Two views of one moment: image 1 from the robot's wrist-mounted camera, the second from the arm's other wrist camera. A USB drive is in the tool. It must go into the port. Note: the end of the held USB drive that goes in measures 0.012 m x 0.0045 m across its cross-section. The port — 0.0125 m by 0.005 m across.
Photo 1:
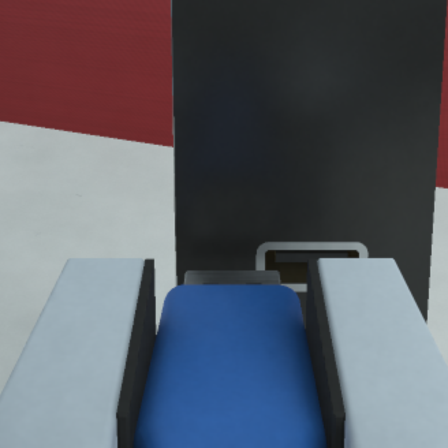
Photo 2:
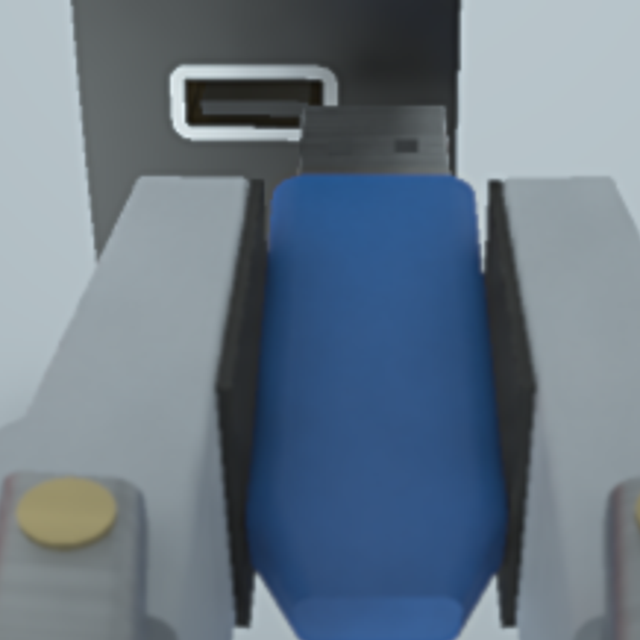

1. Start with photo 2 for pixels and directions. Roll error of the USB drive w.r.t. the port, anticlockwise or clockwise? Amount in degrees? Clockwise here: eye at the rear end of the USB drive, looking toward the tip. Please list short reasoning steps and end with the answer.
Across its tip, its midline runs from [302, 125] to [443, 125]
Matched to the port, that would run from [302, 125] to [443, 125]
So it's rolled about 0°
Answer: 0°
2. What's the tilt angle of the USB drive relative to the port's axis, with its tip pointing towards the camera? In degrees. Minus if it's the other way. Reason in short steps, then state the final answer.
If it were straight, the USB drive would be seen about 27° from end-on
It's seen about 38° from end-on
Its rear end leans 38 - 27 = 11° further from the camera, so its tip points nearer to the camera
Answer: 11
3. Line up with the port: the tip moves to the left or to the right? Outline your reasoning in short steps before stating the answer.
Tip at [373, 125], port at [253, 103]
Gap along the axis ≈ 4.7 mm
Pushed straight in, it lands at [373, 101]
Its miss has a component of 118.9 px to the right
Scale that way ≈ 11.31 px/mm
Offset = 118.9 / 11.31 = 10.5 mm
Answer: left
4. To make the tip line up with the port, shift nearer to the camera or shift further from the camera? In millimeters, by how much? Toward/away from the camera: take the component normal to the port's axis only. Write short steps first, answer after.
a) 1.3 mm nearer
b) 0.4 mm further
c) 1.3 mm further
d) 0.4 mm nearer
Photo 2: tip at [373, 125], port at [253, 103]
Photo 1: tip at [232, 287], port at [311, 266]
Let g be the gap along the axis, d the offset away from photo 2's camera, and s the offset to the right in photo 2
s ≈ 10.5 mm
In photo 2 it looks 0.0 mm out along the axis: 0.45 g + 0.89 d - 0.09 s = 0.0
In photo 1 it looks 0.9 mm out along the axis: 0.5 g - 0.83 d - 0.24 s = 0.9
Solving: g = 4.7 mm, d = -1.3 mm
Answer: c
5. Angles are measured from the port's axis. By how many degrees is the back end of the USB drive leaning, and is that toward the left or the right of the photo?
2°, toward the right.
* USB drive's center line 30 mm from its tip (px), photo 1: [230, 400]
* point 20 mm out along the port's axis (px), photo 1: [327, 358]
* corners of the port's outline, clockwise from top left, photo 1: [265, 249], [359, 249], [357, 283], [264, 283]
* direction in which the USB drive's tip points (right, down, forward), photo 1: [0.01, -0.07, 1.00]
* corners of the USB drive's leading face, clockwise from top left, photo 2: [302, 104], [444, 104], [443, 145], [303, 146]
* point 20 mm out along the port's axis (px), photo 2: [231, 218]
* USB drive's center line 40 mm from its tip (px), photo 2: [376, 510]
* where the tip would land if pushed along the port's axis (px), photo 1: [232, 268]
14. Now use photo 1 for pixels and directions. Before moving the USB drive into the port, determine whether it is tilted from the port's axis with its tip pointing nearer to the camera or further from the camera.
further
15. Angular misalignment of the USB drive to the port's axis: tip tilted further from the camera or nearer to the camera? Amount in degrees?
further, 11°
